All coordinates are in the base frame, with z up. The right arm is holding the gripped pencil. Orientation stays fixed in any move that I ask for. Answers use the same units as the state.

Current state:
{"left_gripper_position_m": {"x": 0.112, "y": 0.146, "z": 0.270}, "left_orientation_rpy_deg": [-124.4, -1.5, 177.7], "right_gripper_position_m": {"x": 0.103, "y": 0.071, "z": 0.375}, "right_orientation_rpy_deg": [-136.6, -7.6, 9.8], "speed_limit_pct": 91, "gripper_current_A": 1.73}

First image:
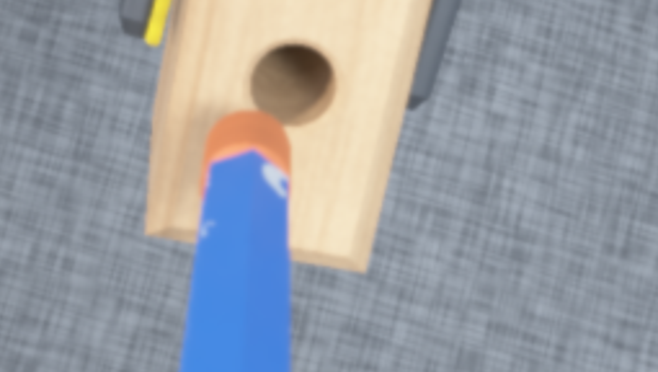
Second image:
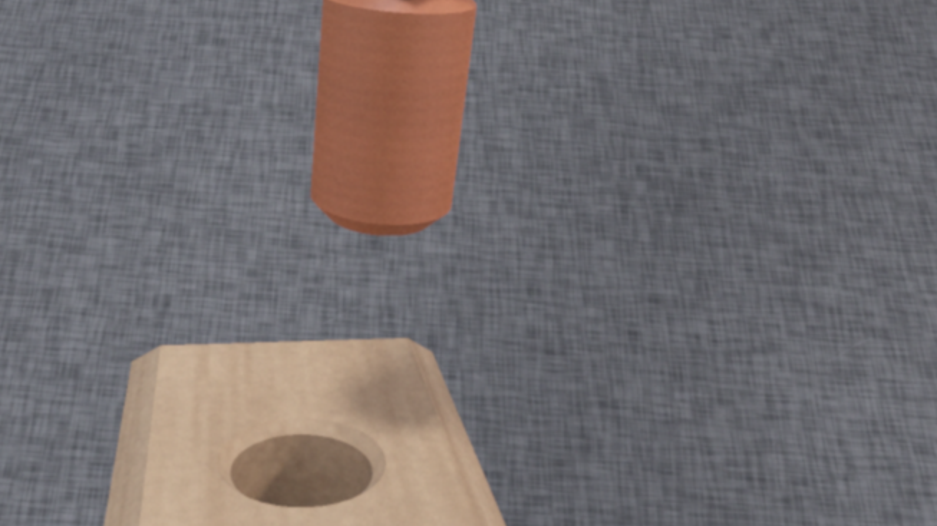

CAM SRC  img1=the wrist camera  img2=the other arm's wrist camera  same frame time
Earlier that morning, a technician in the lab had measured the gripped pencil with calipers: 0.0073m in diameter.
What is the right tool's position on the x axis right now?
0.103
